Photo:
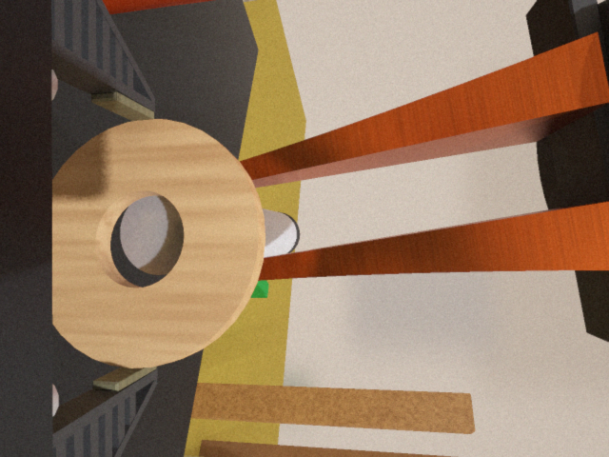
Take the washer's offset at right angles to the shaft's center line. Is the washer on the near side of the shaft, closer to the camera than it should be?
Yes

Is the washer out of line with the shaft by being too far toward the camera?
Yes

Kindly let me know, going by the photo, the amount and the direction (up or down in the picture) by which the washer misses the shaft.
Down, 2.0 mm

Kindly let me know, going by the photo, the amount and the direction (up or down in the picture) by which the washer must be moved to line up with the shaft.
Up, 2.0 mm

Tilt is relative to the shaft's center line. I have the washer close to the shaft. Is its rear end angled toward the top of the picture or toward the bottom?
Top

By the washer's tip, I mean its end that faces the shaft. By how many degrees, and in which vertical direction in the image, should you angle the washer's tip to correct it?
7° up

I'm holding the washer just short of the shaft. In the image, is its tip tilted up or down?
Down
